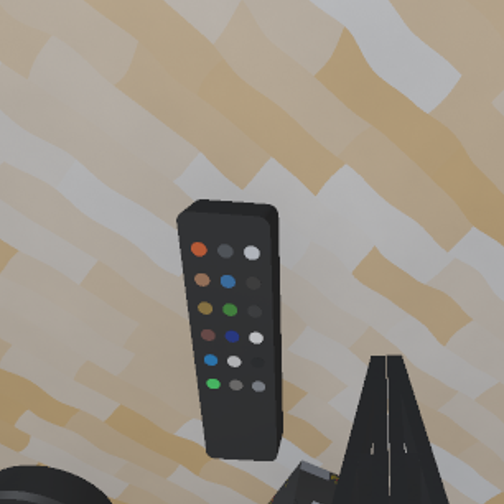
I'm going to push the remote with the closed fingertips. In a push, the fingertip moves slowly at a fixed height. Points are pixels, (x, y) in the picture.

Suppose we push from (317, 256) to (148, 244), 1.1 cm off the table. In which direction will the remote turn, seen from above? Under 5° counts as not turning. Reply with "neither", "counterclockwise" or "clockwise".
counterclockwise

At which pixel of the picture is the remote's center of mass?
(239, 344)

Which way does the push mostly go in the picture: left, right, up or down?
left
